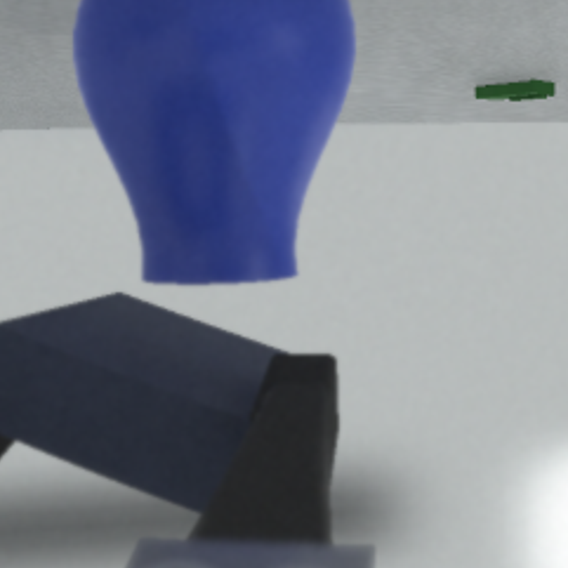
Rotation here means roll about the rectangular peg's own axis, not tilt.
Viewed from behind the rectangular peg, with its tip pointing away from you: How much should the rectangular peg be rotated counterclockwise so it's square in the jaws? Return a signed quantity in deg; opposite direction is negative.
19

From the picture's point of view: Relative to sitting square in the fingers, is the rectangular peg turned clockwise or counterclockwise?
clockwise
